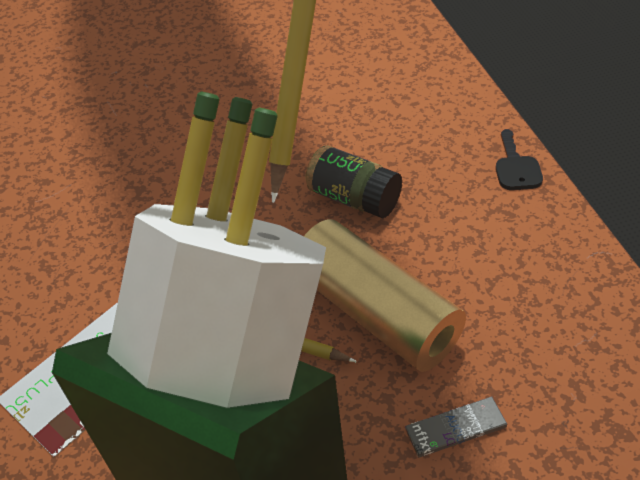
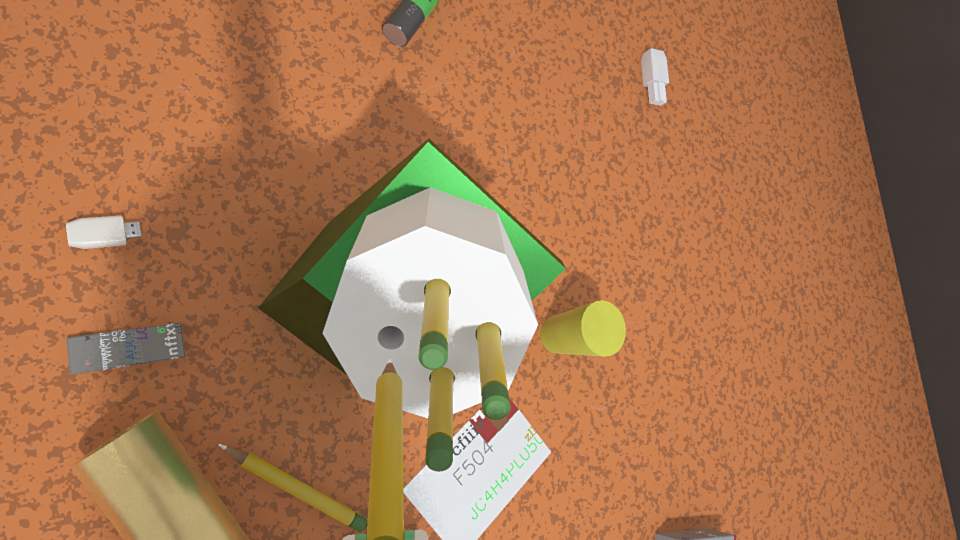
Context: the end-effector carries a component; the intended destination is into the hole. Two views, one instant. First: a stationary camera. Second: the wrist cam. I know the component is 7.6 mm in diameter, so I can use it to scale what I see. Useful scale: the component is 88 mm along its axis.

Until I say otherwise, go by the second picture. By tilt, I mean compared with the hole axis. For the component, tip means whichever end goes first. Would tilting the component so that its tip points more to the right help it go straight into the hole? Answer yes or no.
yes
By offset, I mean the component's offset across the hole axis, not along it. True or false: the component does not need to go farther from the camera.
True
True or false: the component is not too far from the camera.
False
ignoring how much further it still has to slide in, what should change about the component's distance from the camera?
make it closer
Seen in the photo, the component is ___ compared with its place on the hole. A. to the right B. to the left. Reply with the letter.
A
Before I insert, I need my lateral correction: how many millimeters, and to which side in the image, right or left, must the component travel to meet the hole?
1.1 mm, left
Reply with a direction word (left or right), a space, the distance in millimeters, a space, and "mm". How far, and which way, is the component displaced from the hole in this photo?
right 1.1 mm
